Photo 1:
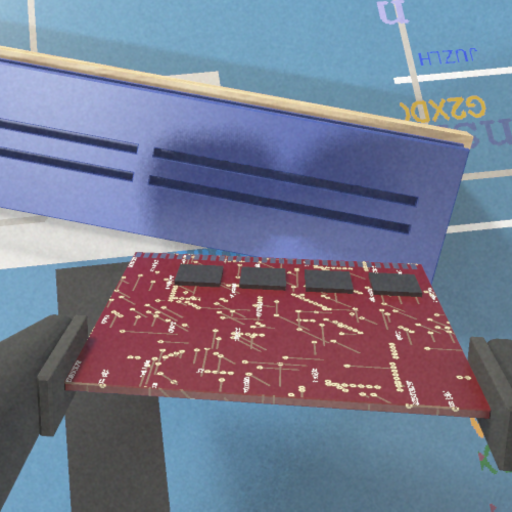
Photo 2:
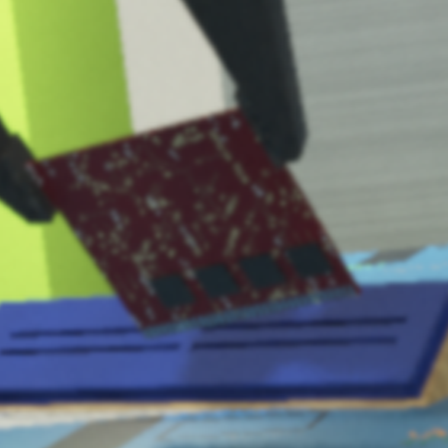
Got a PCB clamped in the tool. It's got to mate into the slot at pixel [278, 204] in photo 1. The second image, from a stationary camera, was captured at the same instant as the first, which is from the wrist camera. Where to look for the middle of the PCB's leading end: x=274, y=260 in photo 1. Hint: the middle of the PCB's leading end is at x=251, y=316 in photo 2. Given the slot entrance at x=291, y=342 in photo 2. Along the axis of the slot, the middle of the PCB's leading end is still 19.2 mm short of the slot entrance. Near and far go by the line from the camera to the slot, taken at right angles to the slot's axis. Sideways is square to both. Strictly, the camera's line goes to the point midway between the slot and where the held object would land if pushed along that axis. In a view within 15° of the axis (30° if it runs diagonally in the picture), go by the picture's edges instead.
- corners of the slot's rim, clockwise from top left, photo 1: x=151, y=176, x=408, y=225, x=406, y=234, x=150, y=185
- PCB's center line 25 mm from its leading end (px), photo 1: x=273, y=301
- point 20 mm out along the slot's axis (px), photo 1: x=281, y=228
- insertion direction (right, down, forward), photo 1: [0.10, -0.27, 0.96]
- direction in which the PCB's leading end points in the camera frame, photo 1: [0.14, -0.27, 0.95]
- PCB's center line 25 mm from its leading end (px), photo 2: x=209, y=250
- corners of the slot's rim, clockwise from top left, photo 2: x=194, y=343, x=396, y=336, x=394, y=342, x=191, y=349
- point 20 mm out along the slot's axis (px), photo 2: x=261, y=292
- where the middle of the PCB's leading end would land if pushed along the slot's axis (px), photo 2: x=281, y=364
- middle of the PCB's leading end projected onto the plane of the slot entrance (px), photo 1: x=272, y=235

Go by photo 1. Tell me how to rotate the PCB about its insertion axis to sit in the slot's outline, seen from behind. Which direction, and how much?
Clockwise, 10 degrees

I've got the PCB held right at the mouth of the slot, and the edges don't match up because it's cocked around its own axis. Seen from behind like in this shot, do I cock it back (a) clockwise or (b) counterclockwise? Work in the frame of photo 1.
a

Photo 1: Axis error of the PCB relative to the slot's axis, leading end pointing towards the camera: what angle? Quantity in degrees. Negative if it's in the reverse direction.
0

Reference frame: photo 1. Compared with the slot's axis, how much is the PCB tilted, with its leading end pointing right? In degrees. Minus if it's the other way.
+2

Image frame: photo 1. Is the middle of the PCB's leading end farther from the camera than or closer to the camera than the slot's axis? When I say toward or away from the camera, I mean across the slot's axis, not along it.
farther

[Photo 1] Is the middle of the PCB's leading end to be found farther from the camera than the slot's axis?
yes

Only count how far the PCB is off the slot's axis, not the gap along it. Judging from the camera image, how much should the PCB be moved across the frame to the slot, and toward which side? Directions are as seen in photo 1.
2.1 mm toward the right

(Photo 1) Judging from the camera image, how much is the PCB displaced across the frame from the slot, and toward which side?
2.1 mm toward the left

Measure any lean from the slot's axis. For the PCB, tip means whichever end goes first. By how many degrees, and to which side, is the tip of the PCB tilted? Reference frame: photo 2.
2° to the right

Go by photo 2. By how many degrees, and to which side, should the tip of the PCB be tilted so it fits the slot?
2° to the left
